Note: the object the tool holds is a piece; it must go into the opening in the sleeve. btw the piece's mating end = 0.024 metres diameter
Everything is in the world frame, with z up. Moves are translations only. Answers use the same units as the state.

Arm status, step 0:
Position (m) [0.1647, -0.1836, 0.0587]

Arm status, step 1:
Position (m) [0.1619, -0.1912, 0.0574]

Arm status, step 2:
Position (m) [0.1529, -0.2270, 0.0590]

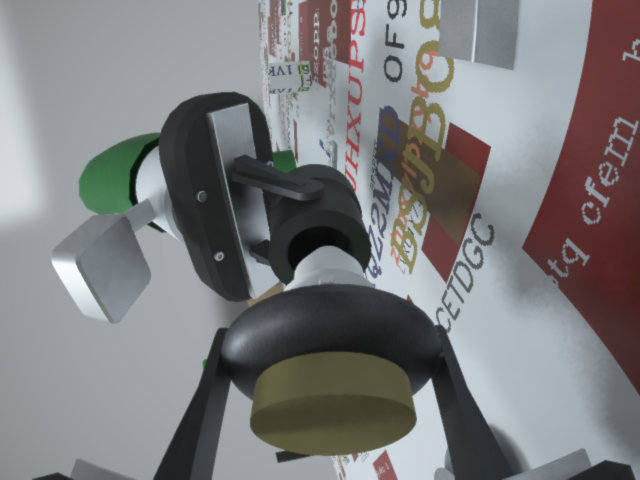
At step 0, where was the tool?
[0.1647, -0.1836, 0.0587]
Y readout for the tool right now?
-0.2270
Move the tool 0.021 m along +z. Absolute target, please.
[0.1529, -0.2270, 0.0800]
